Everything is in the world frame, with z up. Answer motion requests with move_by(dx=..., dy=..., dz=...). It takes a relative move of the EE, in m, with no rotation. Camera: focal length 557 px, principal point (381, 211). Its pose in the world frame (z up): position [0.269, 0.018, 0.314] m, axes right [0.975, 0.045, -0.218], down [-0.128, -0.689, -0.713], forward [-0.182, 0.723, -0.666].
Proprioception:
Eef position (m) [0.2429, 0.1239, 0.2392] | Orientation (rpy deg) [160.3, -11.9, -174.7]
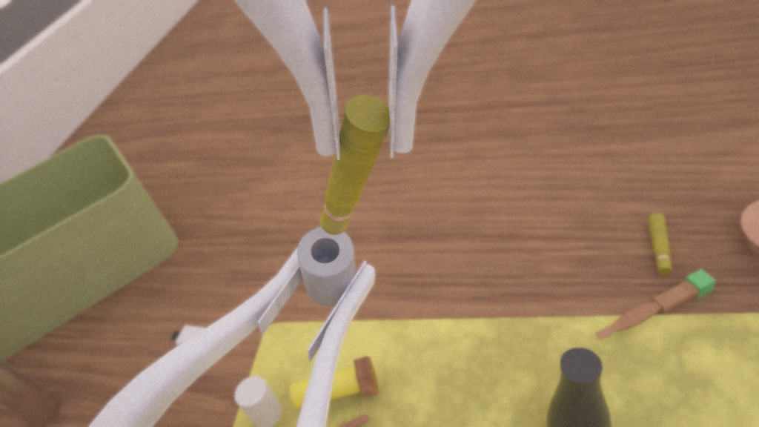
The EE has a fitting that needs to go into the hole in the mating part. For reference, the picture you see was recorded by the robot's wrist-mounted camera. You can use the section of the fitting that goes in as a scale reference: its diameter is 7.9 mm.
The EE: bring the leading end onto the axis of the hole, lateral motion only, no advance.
move_by(dx=-0.0033, dy=-0.0022, dz=0.0002)
